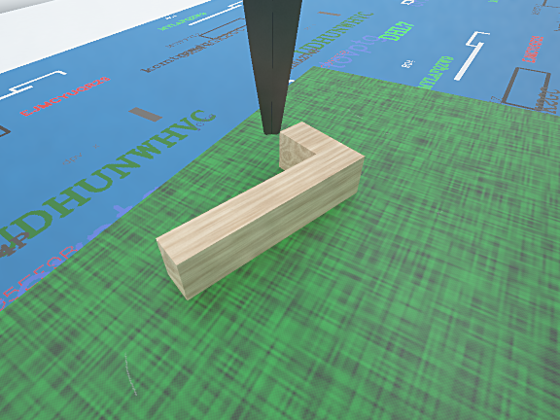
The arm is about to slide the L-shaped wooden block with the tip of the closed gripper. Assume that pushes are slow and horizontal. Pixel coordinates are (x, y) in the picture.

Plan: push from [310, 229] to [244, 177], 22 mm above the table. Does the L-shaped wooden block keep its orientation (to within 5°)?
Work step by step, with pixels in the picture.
In the picture, it goes mostly left.
The center of mass is at [280, 198]. Projected to the push's height, it's at [281, 185].
The push's line passes below the center of mass.
Pushing left, below the center of mass, turns it clockwise.
Answer: No
